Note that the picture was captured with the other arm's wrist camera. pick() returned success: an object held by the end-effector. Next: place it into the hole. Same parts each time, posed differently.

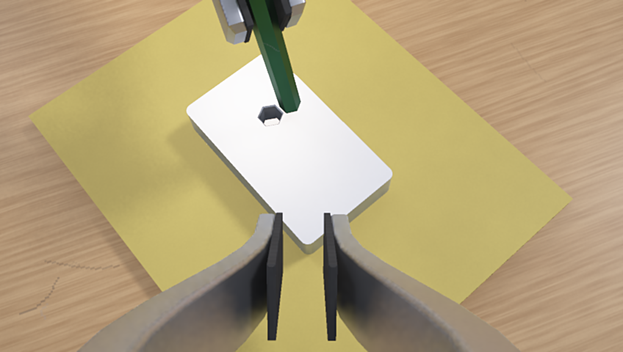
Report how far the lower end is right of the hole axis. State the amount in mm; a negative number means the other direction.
7.5
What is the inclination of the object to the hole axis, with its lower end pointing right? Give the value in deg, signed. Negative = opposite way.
6
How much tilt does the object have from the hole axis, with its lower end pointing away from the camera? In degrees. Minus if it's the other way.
-1
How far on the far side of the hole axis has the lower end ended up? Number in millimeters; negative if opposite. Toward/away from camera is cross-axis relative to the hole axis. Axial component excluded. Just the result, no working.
1.1

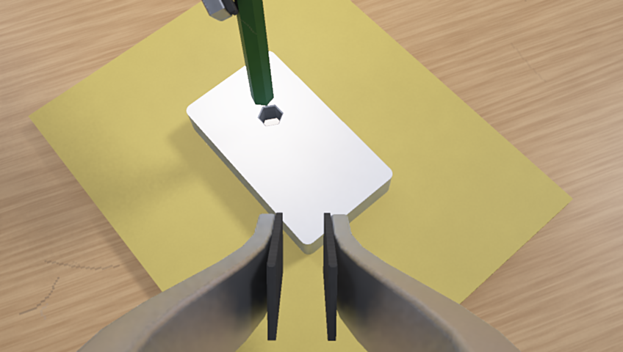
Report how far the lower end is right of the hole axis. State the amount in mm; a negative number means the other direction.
-1.6
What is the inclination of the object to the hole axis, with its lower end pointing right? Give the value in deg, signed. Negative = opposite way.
-1
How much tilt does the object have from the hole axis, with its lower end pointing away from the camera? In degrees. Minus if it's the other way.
-4
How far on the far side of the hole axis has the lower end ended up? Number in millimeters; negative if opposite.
-0.7

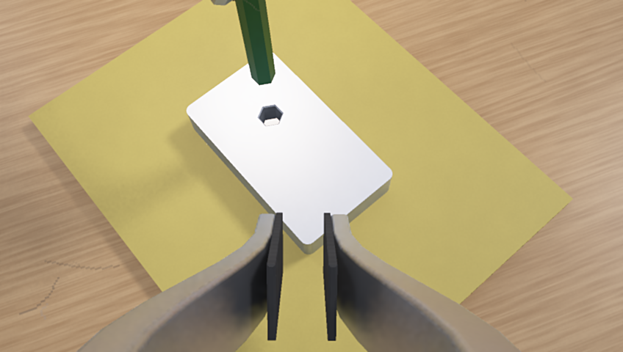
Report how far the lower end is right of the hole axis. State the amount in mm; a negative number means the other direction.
0.0
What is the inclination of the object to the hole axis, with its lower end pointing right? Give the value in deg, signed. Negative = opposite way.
0
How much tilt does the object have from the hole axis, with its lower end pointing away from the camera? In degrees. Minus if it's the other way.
0
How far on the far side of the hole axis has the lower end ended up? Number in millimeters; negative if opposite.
0.0

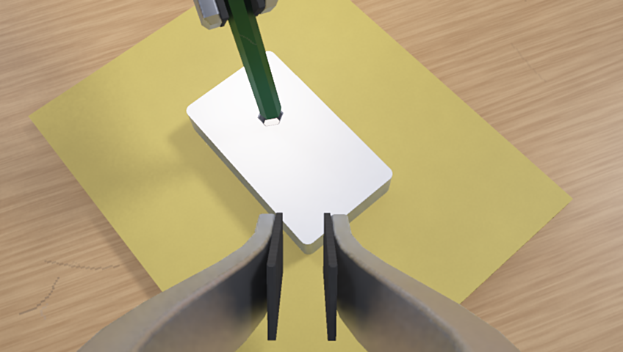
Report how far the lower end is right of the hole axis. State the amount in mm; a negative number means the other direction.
0.4
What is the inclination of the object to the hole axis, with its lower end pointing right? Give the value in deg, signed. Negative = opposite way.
5
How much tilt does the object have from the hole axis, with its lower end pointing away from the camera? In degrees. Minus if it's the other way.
-9
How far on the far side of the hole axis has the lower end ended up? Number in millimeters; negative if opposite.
-1.5
